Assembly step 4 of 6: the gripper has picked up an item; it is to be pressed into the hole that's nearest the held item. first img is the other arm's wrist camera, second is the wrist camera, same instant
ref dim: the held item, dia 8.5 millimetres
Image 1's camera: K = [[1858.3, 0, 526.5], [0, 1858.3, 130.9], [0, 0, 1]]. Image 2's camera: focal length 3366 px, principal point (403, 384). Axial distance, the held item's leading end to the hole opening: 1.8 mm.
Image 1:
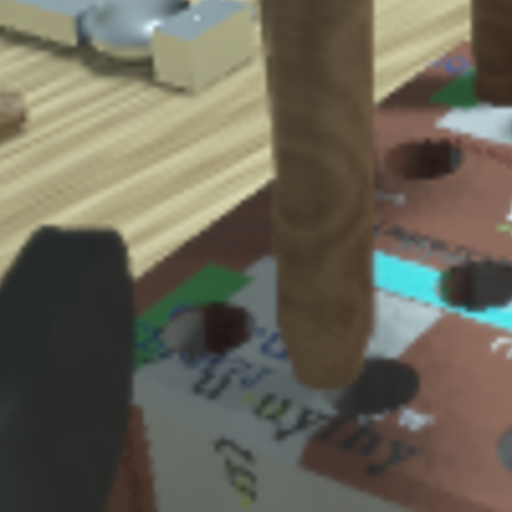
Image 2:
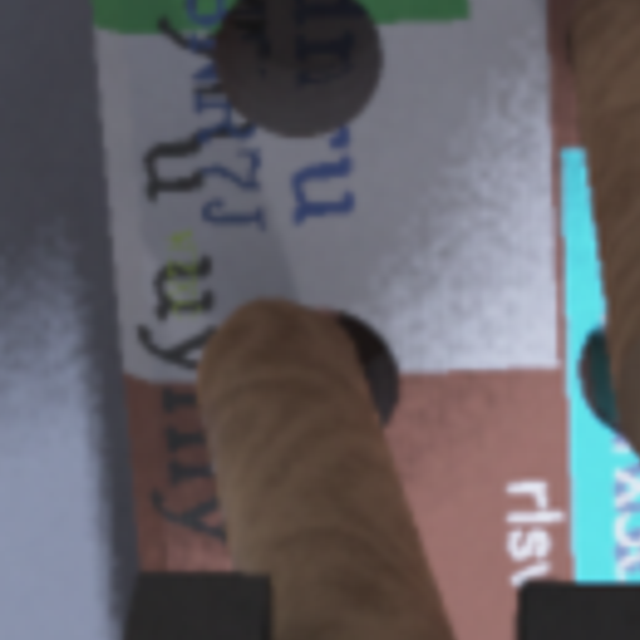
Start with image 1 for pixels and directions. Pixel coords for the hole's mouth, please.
(370, 385)
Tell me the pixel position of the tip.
(327, 374)
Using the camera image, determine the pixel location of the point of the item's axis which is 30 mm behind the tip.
(322, 48)
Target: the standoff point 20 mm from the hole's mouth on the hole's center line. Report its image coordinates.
(355, 190)
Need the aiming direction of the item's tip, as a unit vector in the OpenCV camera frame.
[-0.03, 0.93, 0.36]
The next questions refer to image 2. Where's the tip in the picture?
(269, 347)
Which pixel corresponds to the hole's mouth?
(318, 383)
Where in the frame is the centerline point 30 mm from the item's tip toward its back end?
(332, 574)
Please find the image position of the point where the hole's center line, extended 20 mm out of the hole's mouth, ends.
(305, 542)
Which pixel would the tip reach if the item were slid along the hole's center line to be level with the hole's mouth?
(270, 335)
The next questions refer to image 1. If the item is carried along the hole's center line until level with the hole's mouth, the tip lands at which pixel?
(328, 390)
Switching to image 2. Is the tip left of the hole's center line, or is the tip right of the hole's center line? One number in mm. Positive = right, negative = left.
-3
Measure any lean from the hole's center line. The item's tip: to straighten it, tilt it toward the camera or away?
Toward, by 3°.
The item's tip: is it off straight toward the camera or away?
Away, by 3°.
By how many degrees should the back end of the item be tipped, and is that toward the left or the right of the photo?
8°, toward the left.
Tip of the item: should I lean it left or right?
Right.
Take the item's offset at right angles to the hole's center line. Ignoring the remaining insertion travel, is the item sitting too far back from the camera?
No.
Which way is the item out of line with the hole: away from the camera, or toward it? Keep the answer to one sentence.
It is out of line toward the camera.
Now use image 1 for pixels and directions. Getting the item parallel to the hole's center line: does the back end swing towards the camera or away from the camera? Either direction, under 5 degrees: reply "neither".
Towards
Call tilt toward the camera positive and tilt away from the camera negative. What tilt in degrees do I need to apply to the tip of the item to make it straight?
-7°
